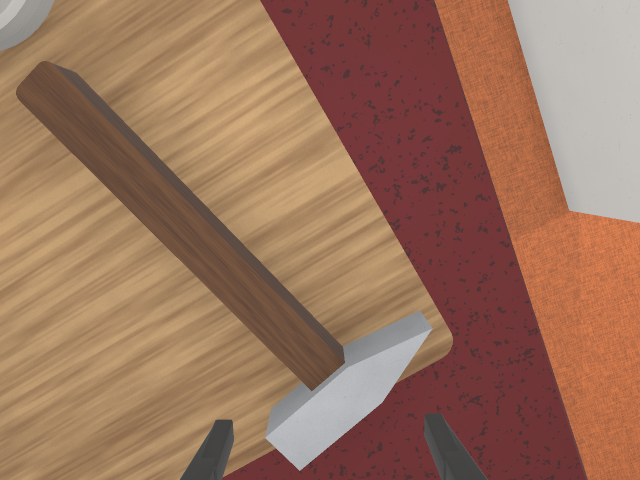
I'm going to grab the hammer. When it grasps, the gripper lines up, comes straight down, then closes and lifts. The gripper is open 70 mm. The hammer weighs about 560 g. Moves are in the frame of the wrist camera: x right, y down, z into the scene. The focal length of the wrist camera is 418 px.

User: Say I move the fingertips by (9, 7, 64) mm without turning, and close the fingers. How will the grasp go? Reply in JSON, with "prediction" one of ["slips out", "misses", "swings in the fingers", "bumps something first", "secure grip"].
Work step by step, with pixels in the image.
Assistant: Open fingertips: (275, 388) and (409, 384)
Their height above the table: 31 mm
Way in: clear.
Between the pads: nothing. They close 4 mm short of it.
Answer: {"prediction": "misses"}

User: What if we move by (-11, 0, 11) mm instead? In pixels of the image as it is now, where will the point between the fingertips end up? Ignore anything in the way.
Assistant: (300, 414)

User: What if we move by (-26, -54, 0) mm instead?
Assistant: (257, 280)
